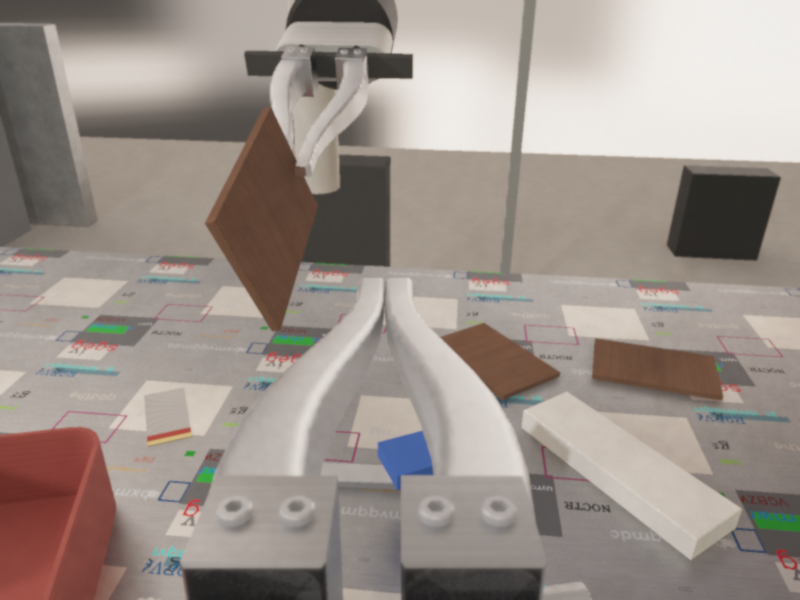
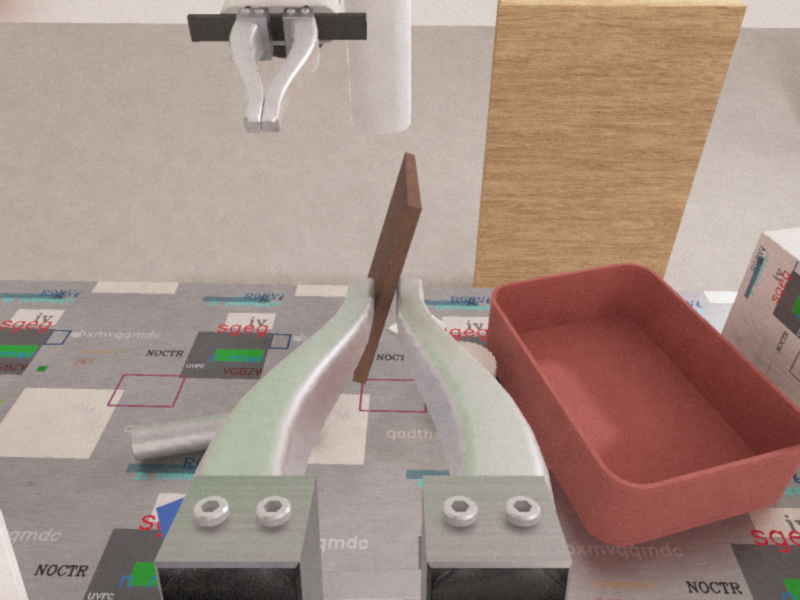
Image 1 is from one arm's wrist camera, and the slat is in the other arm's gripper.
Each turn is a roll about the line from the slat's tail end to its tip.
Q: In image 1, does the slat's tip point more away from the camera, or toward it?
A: Toward

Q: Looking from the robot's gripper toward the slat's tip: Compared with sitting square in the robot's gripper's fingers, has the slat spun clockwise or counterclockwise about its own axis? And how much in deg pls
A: 17° clockwise

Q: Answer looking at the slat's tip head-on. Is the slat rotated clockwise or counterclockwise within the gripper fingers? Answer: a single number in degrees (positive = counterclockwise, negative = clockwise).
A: 17

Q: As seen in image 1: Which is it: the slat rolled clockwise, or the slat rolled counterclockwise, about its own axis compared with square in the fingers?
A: Counterclockwise
